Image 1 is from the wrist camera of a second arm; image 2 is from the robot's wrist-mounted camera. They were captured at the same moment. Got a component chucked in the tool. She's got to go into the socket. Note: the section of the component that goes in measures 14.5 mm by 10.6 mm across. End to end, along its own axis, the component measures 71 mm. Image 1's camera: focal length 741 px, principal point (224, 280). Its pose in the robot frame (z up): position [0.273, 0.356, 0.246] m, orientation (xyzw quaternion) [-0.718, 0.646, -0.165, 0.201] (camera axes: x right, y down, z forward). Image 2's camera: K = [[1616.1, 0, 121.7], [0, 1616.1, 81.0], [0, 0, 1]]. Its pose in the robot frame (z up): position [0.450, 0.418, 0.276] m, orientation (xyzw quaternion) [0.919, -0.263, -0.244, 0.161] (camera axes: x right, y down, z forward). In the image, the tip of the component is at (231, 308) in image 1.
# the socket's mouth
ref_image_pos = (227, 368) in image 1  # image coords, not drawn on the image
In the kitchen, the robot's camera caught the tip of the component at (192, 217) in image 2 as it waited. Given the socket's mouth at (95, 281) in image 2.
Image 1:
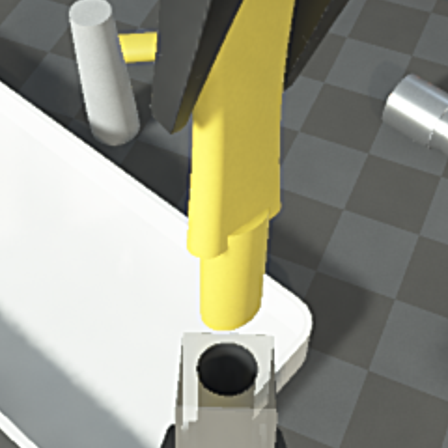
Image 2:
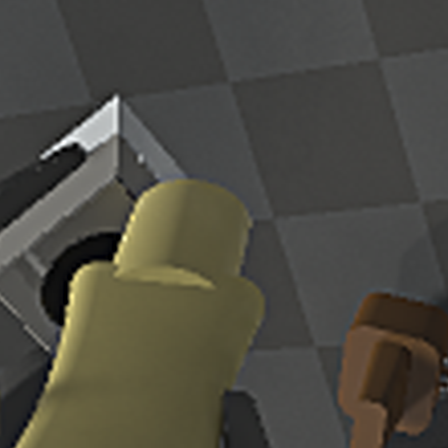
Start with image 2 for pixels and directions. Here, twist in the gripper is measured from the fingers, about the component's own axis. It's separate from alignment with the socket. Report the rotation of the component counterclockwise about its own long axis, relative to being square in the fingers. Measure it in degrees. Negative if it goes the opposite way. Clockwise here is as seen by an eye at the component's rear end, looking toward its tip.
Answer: 1

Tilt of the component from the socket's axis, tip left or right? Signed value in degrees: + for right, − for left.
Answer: 10

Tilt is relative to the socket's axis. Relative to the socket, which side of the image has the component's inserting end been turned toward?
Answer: Right

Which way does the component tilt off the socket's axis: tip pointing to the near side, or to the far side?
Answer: Near side

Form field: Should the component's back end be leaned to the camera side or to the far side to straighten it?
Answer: The back end should be leaned 7° to the camera side.

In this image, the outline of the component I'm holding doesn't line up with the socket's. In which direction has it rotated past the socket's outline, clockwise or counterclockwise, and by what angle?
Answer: Clockwise, 42°.

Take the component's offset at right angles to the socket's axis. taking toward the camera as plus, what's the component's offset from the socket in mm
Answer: +9 mm

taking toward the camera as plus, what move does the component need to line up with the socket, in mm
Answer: -9 mm
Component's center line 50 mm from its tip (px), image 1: (239, 89)
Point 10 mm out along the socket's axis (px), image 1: (228, 325)
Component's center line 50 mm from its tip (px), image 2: (127, 427)
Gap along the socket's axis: 3 mm
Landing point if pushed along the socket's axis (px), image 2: (191, 211)
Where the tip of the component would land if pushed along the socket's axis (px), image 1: (231, 319)

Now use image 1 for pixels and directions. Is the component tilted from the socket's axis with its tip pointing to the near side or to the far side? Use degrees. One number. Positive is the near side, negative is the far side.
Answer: -12
